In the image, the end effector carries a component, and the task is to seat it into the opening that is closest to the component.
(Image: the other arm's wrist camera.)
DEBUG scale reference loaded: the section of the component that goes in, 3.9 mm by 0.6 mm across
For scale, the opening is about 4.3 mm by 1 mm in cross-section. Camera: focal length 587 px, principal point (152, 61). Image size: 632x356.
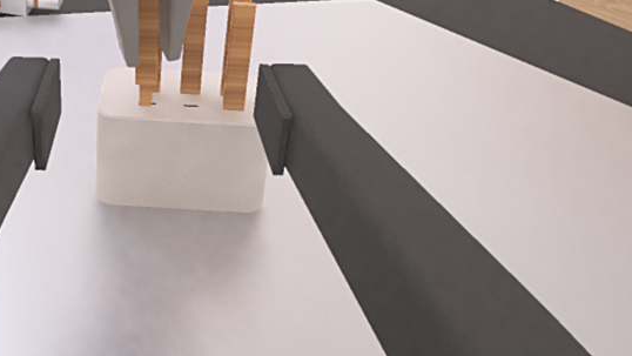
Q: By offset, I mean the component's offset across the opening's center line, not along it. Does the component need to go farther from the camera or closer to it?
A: Farther from the camera, by 2 mm.

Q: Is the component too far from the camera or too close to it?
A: Too close to the camera, by 2 mm.

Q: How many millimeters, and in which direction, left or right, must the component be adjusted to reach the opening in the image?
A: 1 mm, right

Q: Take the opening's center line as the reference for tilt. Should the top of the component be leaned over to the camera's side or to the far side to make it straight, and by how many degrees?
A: To the camera's side, 4 degrees.
